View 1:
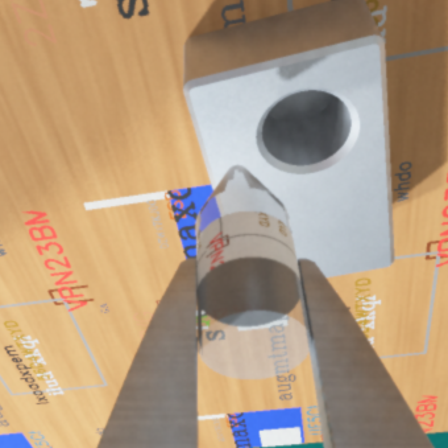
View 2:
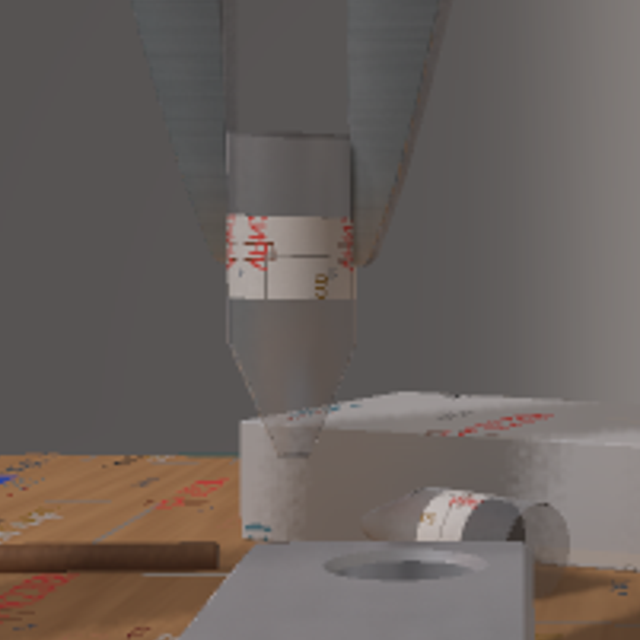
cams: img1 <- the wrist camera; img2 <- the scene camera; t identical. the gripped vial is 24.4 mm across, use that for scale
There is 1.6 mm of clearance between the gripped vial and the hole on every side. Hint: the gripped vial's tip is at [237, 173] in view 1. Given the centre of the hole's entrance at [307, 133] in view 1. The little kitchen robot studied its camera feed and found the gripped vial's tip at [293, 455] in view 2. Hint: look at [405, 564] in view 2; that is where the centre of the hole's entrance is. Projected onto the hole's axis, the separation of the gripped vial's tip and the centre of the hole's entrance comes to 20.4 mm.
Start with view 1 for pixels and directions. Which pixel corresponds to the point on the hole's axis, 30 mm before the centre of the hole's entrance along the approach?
[321, 195]

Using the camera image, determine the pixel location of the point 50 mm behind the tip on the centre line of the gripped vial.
[250, 306]

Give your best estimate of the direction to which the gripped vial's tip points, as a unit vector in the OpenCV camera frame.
[0.01, -0.70, 0.71]

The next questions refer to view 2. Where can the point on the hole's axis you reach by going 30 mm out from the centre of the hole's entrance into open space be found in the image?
[405, 410]

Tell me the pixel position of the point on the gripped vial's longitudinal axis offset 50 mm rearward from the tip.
[292, 196]

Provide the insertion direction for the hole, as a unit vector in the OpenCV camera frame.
[-0.01, 0.99, 0.12]

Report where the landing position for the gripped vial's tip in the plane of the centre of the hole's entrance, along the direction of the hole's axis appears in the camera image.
[294, 558]

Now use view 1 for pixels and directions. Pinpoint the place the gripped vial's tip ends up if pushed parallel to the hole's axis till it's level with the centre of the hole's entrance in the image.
[233, 132]

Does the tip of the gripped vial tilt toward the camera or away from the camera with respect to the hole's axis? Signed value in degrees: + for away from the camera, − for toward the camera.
0

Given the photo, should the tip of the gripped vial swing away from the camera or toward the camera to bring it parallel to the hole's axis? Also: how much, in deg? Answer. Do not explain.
0°

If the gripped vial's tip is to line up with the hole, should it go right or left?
right

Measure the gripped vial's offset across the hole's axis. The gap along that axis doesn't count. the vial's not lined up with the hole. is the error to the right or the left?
to the left
